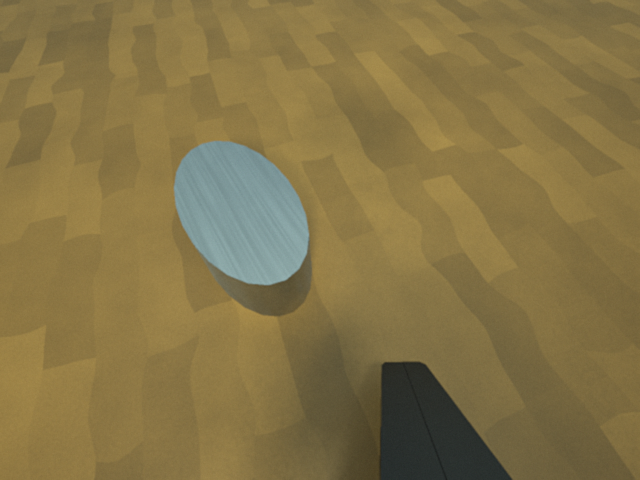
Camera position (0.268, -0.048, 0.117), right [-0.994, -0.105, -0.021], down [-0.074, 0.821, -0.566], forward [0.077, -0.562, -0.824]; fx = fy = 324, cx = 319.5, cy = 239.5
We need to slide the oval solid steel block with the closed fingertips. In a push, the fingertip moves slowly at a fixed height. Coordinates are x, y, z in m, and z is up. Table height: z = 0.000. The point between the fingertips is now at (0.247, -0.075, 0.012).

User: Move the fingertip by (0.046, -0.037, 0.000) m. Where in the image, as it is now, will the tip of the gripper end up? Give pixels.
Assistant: (277, 253)

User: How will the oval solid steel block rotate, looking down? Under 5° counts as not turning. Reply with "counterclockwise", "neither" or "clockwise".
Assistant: neither

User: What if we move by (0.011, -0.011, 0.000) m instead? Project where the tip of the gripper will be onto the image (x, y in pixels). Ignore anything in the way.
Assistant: (365, 329)
